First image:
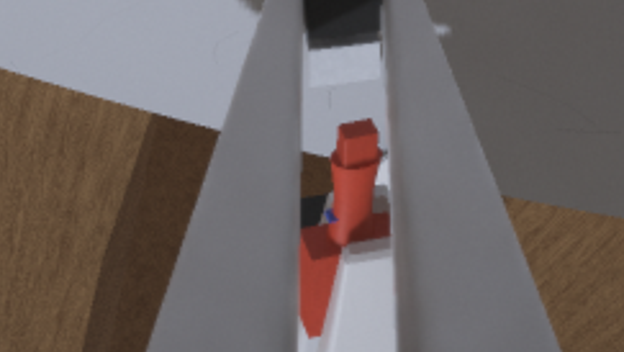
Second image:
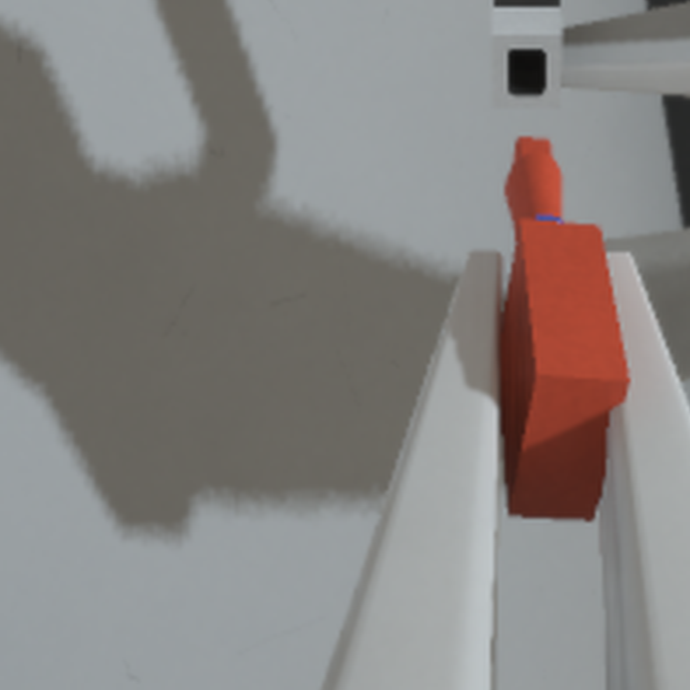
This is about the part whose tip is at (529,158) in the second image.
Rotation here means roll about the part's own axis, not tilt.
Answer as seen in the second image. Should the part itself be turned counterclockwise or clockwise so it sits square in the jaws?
counterclockwise
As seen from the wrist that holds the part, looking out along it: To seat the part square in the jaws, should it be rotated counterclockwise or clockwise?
counterclockwise
